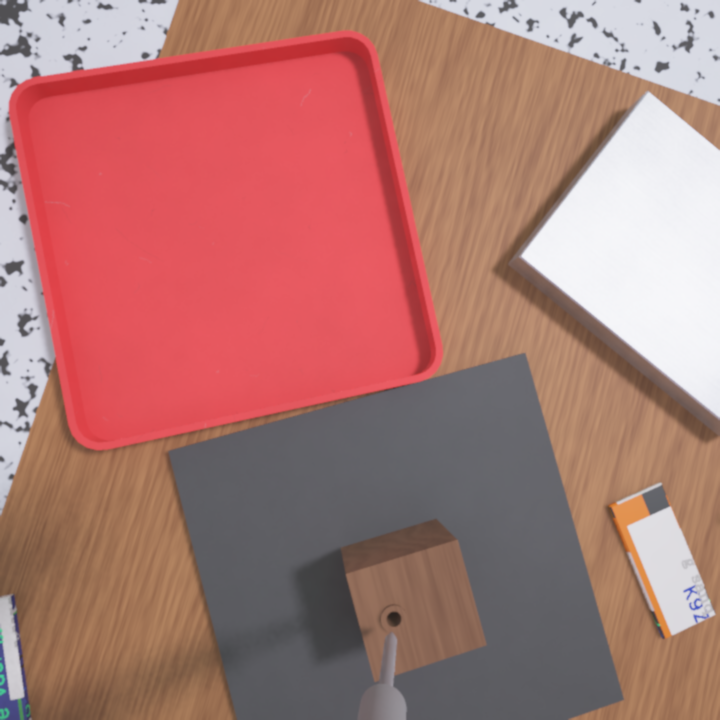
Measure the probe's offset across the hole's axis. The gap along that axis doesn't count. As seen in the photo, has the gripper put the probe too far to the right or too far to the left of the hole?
It has put it too far to the left.

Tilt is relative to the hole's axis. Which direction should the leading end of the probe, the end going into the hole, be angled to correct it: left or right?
left

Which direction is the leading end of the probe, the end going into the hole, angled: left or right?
right

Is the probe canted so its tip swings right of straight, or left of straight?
Right
